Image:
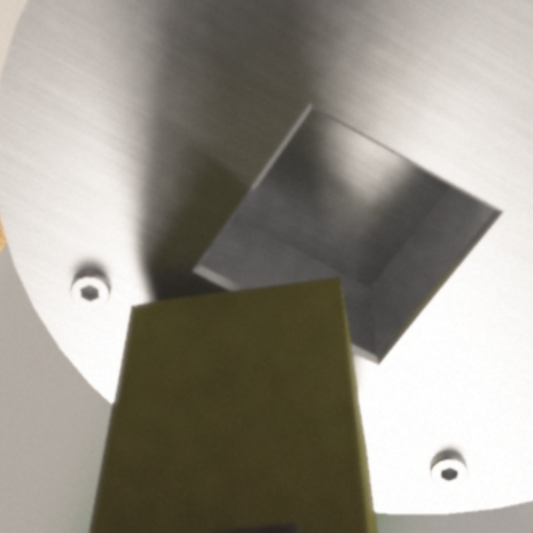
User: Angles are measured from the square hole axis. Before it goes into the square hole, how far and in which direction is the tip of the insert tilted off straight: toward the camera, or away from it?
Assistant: 2° away from the camera
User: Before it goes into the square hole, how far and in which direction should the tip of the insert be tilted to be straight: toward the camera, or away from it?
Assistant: 2° toward the camera
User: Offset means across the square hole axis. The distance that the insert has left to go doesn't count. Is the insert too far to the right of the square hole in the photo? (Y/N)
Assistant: N
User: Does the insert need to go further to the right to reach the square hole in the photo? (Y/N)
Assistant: Y
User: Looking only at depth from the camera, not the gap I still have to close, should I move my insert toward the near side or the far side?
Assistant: Toward the near side.
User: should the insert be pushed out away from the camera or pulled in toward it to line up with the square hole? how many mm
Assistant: pulled in toward the camera, 17 mm
